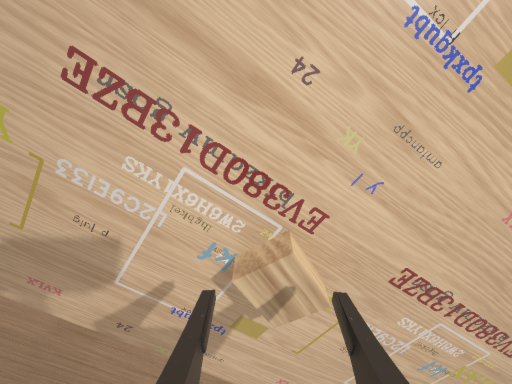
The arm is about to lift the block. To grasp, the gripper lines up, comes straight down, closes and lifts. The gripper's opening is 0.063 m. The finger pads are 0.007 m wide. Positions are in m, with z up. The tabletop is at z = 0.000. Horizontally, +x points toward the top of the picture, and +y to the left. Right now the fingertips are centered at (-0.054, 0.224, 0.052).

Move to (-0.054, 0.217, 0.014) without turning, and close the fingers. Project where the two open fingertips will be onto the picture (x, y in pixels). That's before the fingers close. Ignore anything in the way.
(235, 248) and (327, 250)

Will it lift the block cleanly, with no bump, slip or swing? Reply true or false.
false

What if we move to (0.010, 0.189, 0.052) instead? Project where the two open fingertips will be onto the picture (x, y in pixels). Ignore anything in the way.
(287, 188) and (437, 190)

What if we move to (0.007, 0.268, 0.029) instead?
(129, 174) and (251, 175)

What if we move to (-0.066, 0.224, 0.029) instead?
(222, 278) and (319, 279)

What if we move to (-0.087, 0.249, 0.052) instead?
(179, 332) and (283, 334)

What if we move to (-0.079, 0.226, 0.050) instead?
(217, 321) and (322, 322)

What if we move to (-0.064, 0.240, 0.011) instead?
(204, 256) and (292, 258)

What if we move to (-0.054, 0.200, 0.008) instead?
(260, 242) and (349, 244)

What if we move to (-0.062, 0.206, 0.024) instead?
(250, 267) and (345, 268)
